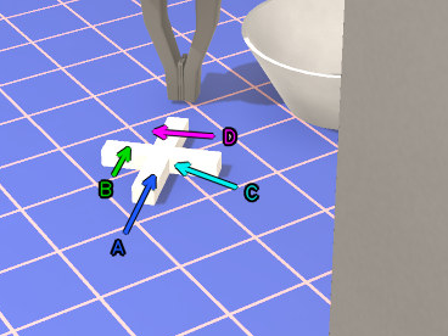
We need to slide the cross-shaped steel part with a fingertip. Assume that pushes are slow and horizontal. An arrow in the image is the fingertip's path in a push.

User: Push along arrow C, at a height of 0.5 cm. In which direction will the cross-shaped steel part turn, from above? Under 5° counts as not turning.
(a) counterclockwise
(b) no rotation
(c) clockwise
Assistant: a
